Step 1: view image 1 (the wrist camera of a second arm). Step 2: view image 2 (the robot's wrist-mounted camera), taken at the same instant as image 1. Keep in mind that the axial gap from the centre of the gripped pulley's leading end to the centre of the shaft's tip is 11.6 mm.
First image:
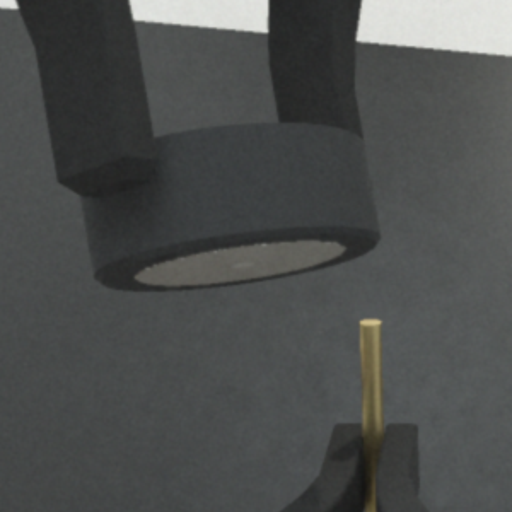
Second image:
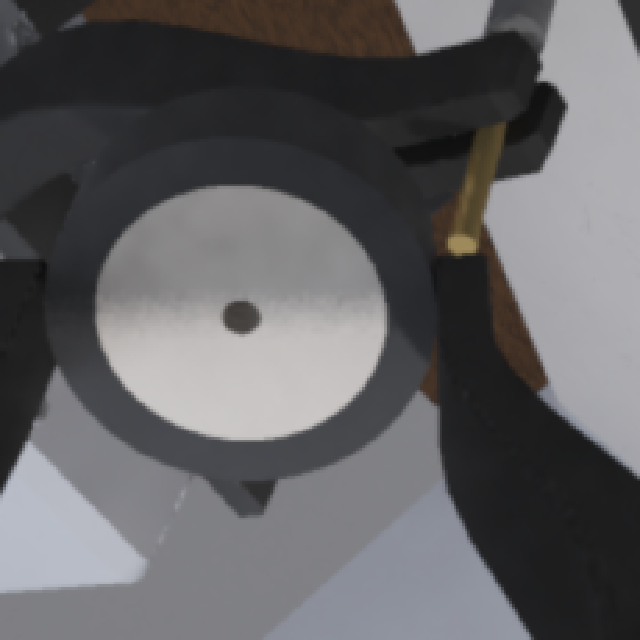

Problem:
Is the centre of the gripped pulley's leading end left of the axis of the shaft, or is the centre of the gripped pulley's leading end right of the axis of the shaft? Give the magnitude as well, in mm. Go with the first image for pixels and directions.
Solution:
Left, 17.6 mm
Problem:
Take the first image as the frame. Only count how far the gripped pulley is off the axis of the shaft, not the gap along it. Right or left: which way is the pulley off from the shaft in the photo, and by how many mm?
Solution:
Left, 17.6 mm
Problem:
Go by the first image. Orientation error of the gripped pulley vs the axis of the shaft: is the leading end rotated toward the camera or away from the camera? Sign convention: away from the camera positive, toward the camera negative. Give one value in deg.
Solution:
-19.9
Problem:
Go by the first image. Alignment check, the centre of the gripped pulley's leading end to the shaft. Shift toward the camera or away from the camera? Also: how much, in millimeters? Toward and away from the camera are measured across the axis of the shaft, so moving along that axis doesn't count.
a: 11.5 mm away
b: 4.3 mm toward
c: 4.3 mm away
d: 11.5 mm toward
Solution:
a
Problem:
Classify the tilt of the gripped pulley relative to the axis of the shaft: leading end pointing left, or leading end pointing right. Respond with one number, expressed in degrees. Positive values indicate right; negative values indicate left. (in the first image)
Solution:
7.2
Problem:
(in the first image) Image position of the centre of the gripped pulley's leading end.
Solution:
(242, 265)
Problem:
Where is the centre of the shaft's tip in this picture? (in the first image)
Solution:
(370, 322)
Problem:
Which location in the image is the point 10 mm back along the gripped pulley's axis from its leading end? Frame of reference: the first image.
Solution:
(230, 192)
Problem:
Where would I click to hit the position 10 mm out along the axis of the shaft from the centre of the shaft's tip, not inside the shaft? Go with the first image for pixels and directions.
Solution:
(368, 257)
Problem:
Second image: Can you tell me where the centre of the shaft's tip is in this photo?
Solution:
(461, 245)
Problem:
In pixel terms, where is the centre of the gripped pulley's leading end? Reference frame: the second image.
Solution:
(254, 254)
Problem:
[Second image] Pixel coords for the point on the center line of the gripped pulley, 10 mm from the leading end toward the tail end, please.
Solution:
(244, 299)
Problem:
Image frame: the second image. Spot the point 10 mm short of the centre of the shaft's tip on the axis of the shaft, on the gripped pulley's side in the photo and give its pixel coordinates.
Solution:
(445, 310)
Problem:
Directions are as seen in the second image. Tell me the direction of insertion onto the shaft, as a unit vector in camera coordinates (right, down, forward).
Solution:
[0.17, -0.68, 0.71]
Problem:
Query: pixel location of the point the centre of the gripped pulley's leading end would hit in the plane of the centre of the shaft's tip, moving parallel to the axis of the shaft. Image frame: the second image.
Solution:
(281, 180)
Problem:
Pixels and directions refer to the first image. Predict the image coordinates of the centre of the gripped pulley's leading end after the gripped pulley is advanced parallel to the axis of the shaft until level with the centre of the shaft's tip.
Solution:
(248, 347)
